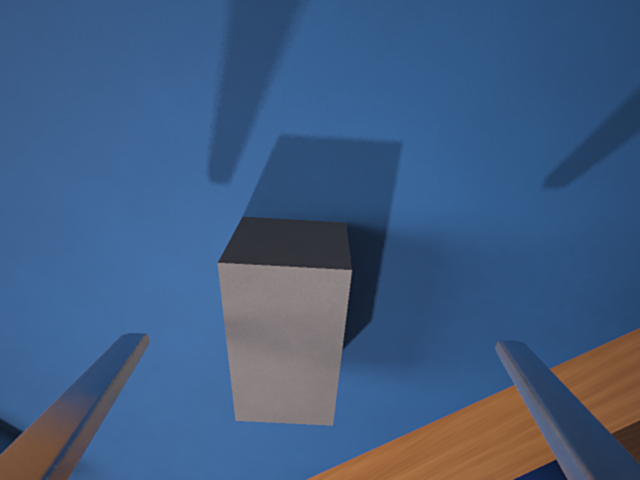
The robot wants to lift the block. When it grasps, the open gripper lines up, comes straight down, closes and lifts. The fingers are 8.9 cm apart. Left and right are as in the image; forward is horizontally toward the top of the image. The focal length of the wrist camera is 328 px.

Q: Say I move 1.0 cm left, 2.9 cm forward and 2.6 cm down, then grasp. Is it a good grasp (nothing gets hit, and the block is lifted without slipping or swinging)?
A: No.

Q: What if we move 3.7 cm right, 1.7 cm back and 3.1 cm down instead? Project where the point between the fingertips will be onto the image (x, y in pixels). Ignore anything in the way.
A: (425, 312)

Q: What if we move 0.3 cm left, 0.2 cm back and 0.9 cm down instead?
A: (312, 324)
